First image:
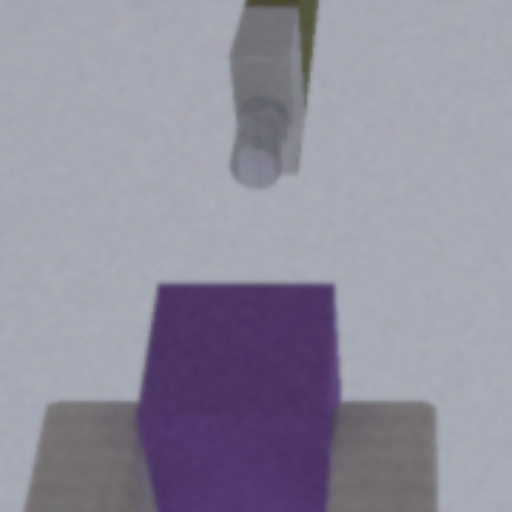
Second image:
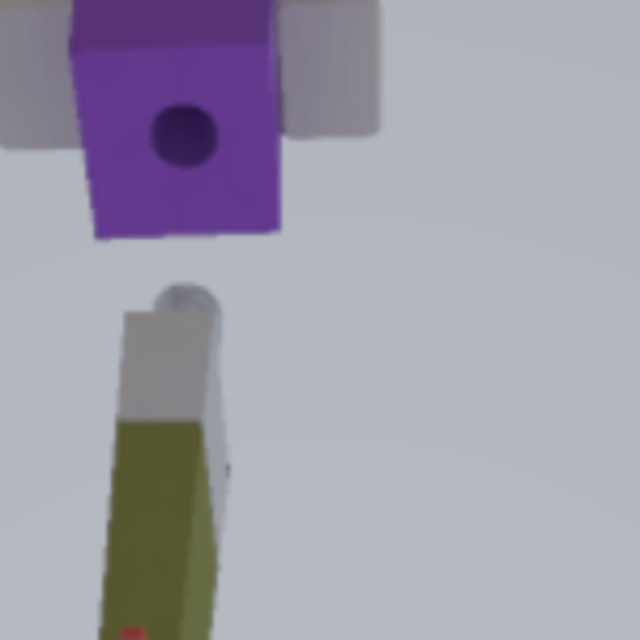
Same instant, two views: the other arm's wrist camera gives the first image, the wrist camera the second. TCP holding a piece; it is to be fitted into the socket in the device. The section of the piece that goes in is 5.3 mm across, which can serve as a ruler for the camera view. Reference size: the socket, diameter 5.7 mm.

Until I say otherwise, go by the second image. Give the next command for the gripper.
Tilt the piece's back end 2° right and 3° towards the camera, pivoting on its tip. Move the piece 0.8 mm left and 1.2 mm away from the camera. Then push it straight in.

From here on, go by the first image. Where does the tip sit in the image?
(255, 169)

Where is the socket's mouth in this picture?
(247, 343)

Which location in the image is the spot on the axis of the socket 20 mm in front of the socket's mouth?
(262, 201)

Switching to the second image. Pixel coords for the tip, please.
(187, 311)

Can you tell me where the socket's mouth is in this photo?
(184, 136)

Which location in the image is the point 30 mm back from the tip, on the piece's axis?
(158, 611)

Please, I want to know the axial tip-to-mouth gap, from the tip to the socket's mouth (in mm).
23.8 mm

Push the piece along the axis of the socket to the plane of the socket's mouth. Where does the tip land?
(194, 123)

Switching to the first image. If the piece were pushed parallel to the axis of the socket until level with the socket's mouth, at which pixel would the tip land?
(236, 334)
